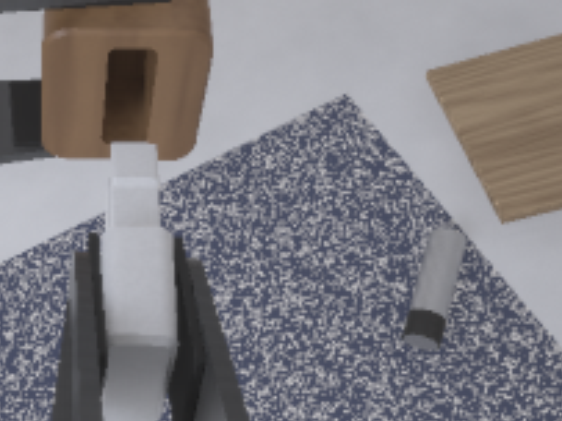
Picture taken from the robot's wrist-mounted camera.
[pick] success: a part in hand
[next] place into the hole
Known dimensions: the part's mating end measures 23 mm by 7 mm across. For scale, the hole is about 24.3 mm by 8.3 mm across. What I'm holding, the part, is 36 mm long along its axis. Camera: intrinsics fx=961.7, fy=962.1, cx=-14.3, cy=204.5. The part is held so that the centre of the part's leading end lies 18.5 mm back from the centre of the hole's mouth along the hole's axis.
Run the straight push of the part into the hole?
Yes. It's lined up and straight, so guide it straight in.
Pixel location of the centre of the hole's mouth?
(128, 99)
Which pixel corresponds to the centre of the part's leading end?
(129, 184)
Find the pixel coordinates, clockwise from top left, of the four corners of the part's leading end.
(111, 142), (157, 143), (145, 222), (104, 220)
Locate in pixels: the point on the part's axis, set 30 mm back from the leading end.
(132, 347)
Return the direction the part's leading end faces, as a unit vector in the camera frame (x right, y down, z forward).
[0.07, -0.80, 0.60]
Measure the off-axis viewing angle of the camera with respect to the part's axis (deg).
52°
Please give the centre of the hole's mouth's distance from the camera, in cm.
17.1 cm
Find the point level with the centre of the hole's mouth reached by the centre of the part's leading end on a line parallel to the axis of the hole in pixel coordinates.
(127, 101)
